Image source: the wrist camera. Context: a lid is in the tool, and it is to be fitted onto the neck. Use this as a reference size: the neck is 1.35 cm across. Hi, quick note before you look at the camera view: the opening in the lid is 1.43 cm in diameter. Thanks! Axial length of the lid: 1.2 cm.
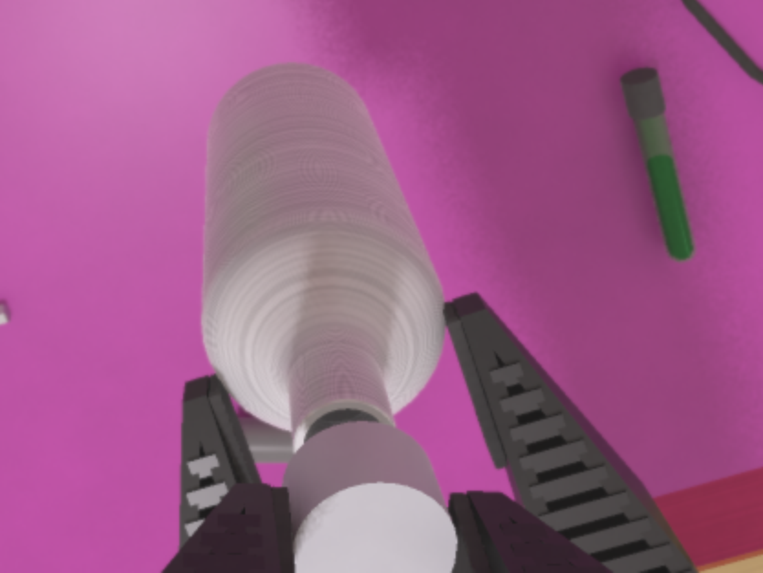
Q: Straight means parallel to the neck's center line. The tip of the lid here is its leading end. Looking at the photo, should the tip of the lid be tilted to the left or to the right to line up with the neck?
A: To the right.
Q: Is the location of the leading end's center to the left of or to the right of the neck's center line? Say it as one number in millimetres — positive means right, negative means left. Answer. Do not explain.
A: 0
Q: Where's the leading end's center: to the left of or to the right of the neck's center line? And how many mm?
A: 0 mm
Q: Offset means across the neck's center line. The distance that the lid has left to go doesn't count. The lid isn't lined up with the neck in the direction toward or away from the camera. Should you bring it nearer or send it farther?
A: Farther
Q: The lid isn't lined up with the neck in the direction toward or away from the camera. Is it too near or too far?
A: Too near
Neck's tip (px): (346, 446)
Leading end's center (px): (357, 485)
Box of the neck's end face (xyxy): [293, 400, 399, 491]
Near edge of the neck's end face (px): (337, 401)
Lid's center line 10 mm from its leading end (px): (371, 541)
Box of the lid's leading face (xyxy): [281, 419, 432, 547]
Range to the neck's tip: 15.3 cm
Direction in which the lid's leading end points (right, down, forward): [-0.03, -0.33, 0.94]
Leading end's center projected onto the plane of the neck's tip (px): (347, 434)
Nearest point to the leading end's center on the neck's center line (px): (355, 497)
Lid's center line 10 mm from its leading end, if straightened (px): (367, 540)
